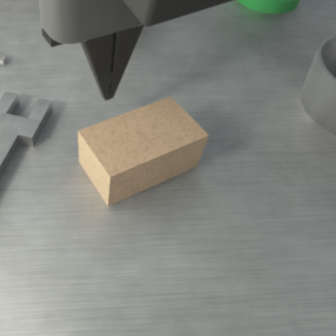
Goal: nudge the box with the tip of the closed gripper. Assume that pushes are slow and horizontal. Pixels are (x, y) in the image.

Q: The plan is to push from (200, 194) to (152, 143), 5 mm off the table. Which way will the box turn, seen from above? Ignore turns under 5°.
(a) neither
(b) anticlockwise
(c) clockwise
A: b
